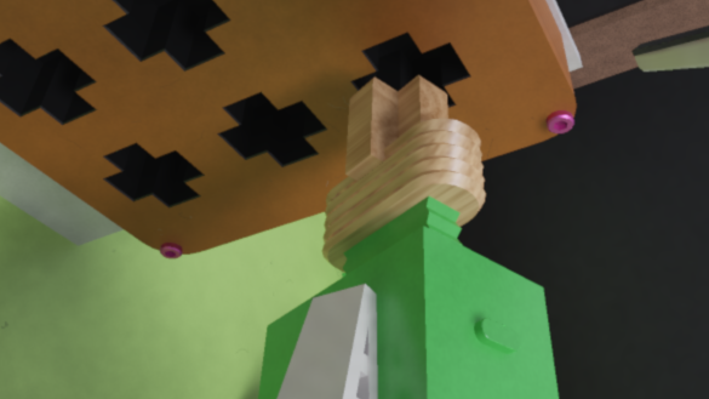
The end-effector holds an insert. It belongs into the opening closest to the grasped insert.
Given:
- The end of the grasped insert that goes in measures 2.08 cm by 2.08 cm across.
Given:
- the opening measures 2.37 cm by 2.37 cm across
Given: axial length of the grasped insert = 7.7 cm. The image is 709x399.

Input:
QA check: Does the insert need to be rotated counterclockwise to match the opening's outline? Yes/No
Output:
No
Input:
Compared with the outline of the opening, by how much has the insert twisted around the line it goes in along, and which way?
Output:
Anticlockwise, 21°.
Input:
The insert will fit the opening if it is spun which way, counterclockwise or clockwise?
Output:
clockwise
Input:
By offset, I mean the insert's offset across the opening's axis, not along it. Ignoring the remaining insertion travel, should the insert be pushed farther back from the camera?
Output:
Yes.
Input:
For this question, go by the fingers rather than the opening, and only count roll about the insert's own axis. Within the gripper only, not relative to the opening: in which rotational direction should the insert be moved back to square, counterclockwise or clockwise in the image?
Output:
Clockwise
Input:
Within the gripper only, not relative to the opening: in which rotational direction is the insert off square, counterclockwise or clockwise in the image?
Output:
Counterclockwise
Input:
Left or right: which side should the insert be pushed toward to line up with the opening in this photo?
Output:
right
